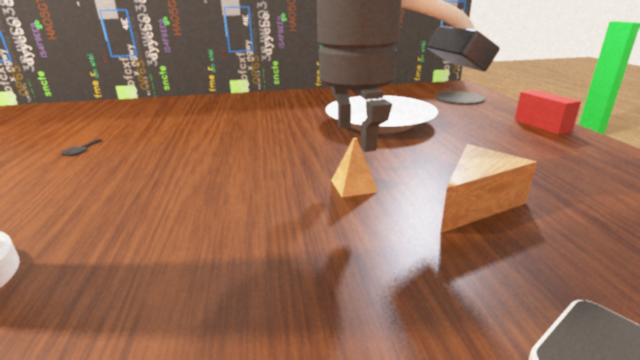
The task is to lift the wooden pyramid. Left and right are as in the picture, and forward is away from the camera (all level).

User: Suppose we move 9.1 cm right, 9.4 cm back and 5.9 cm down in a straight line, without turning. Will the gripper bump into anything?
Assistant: Yes
